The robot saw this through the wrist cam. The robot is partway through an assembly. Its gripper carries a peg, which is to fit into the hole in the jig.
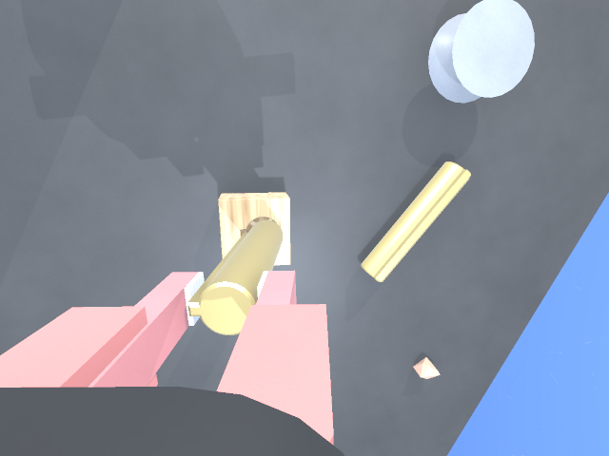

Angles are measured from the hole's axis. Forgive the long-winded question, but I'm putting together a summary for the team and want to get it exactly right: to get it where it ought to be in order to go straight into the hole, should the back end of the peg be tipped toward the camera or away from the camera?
Away

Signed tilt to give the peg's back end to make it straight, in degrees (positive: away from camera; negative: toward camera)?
+1.8°

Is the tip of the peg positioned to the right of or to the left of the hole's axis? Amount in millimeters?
2.2 mm right

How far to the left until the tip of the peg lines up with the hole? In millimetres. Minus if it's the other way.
+2.2

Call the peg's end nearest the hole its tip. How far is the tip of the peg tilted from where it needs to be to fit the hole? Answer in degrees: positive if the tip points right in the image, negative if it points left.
+10.9°

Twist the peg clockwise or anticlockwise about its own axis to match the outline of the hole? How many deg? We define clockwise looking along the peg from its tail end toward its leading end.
1.7° clockwise

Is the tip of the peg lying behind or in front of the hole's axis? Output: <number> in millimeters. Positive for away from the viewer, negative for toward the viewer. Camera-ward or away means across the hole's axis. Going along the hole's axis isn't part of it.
+0.4

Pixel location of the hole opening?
(263, 233)

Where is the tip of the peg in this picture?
(266, 235)

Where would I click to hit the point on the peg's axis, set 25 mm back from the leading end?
(260, 247)

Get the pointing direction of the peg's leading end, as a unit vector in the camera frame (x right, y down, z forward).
[0.02, -0.26, 0.96]

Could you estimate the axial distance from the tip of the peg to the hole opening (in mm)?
4.2

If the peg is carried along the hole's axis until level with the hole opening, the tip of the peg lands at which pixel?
(266, 233)

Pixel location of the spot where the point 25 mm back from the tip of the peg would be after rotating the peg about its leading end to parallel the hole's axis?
(269, 247)
